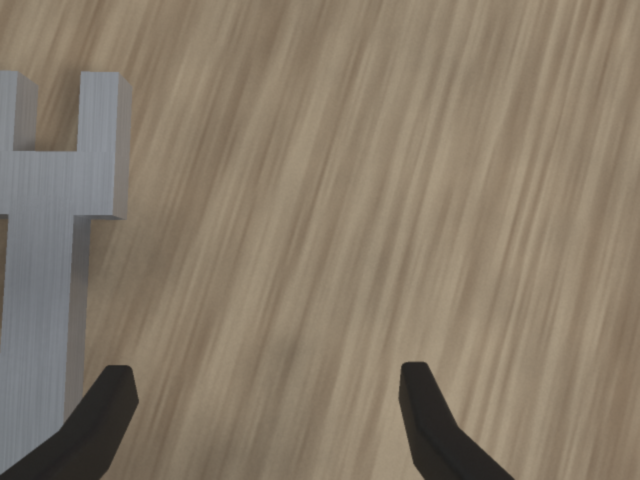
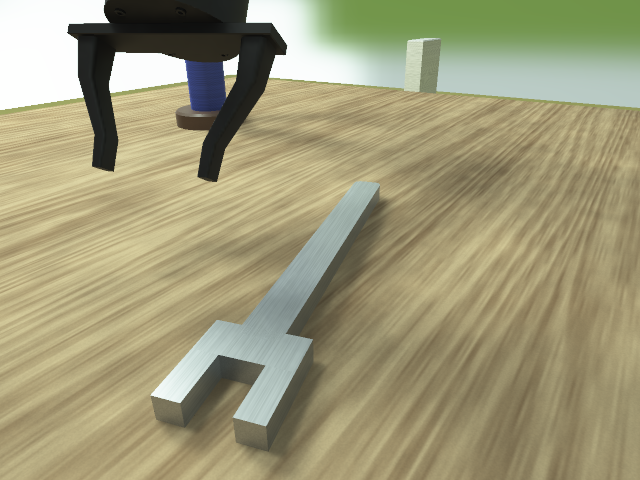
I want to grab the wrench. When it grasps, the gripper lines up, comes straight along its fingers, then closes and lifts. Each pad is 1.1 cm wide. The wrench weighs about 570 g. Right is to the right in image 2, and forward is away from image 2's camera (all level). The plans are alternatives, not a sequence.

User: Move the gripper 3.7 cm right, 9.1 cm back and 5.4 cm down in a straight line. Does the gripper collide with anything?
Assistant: Yes.

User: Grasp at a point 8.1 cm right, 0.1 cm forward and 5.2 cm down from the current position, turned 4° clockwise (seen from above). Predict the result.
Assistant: It's held firmly, and lifts cleanly.

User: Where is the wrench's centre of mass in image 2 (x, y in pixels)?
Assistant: (313, 269)
